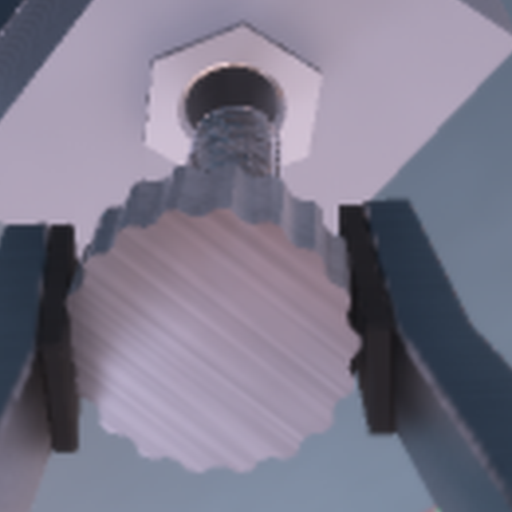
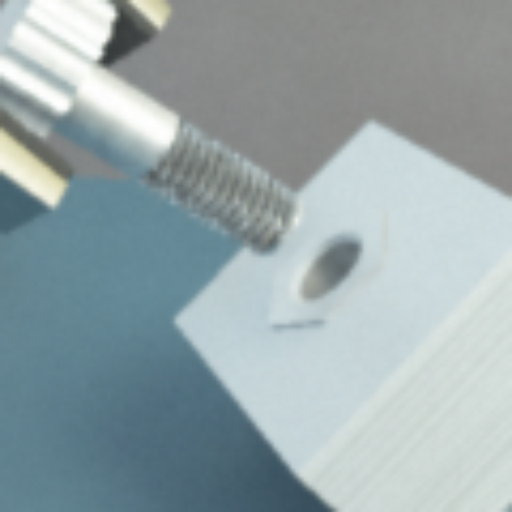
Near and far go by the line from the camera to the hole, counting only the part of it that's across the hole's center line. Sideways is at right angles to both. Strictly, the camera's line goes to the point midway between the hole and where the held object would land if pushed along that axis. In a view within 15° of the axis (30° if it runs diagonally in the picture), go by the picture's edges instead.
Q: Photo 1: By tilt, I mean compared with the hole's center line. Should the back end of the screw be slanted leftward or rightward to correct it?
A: It should be slanted rightward.
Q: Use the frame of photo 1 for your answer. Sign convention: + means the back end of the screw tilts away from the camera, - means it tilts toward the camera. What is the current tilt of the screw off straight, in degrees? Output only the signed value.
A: -12
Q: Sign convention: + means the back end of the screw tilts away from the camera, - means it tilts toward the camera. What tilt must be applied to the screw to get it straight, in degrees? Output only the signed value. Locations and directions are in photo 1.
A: +12
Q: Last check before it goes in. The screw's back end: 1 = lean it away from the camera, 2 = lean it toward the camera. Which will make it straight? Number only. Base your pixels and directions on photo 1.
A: 1
